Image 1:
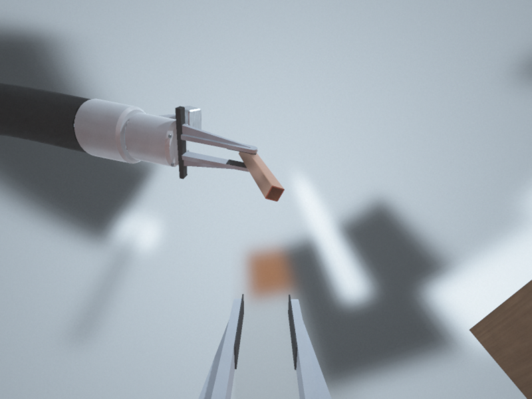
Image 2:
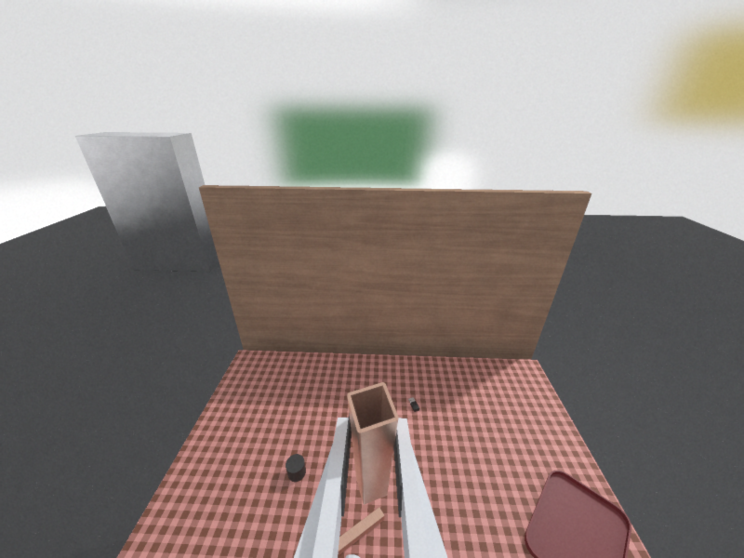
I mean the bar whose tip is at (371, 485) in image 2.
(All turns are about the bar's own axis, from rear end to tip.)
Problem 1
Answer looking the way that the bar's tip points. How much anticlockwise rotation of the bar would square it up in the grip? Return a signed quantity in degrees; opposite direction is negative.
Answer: -19
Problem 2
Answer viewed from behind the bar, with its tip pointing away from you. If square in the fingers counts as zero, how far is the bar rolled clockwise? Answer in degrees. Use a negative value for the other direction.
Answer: -19
